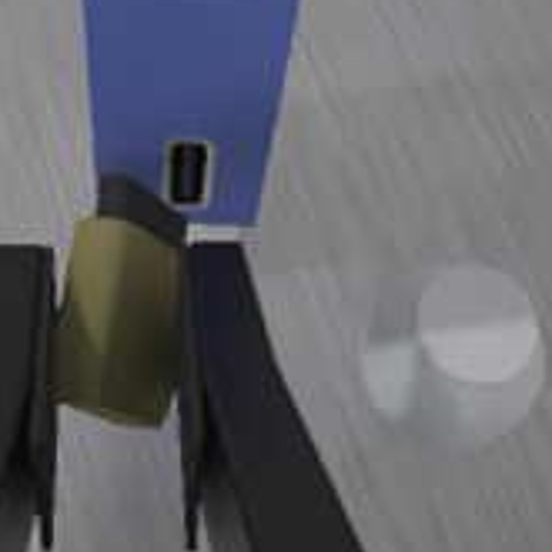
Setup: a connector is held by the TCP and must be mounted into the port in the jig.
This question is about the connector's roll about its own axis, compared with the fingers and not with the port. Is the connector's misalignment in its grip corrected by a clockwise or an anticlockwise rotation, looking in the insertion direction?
Clockwise
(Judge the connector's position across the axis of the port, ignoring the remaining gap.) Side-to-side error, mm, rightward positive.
-5.3 mm
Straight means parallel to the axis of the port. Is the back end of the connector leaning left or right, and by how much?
Left, 6°
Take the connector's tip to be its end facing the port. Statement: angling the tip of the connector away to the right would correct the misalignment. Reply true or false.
false
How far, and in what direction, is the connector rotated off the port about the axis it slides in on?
30 degrees counterclockwise
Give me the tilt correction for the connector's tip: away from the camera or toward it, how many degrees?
Away from the camera, 8°
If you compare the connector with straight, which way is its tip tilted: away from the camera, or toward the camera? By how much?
Toward the camera, 8 degrees
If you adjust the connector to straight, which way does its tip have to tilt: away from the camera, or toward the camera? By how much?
Away from the camera, 8 degrees
